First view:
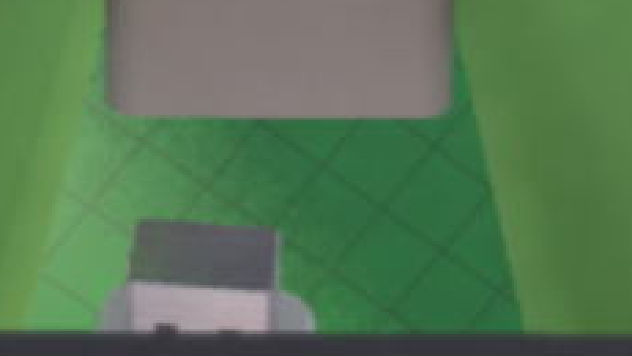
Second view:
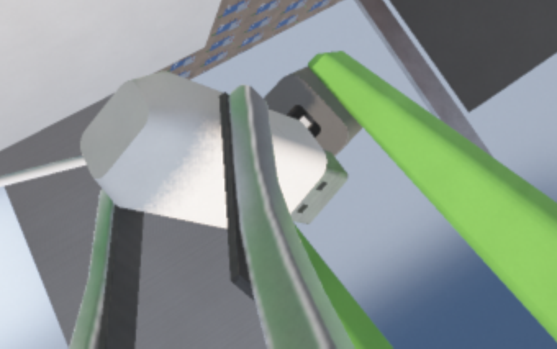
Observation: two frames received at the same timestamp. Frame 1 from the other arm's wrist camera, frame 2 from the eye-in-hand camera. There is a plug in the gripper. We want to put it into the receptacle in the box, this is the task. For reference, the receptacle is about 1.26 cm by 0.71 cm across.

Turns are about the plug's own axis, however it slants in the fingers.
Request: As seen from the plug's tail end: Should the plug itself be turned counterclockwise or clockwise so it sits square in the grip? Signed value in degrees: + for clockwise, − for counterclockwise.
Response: 13

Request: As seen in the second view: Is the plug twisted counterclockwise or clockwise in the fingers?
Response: counterclockwise

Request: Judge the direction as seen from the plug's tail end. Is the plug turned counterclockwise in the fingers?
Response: yes
